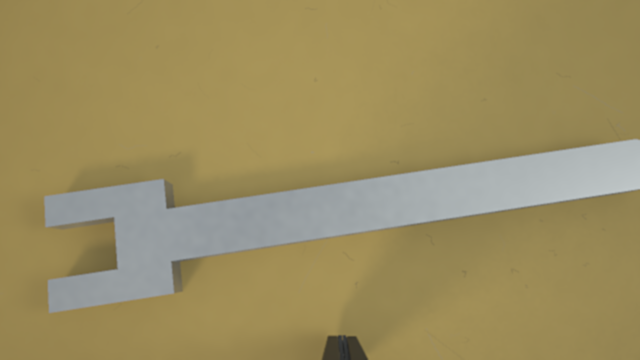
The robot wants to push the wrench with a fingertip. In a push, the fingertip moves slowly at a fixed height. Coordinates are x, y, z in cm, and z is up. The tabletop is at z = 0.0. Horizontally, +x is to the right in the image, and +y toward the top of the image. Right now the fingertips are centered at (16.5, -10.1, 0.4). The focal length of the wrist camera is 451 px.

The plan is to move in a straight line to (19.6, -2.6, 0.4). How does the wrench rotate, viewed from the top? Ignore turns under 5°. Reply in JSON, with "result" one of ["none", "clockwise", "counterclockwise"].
{"result": "counterclockwise"}

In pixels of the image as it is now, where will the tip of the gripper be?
(426, 128)
